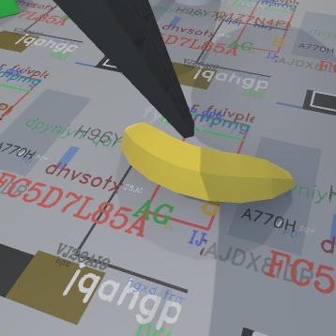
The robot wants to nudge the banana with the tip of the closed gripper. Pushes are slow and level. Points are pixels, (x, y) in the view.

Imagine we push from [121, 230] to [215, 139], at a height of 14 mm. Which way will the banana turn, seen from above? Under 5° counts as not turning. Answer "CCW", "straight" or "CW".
CW
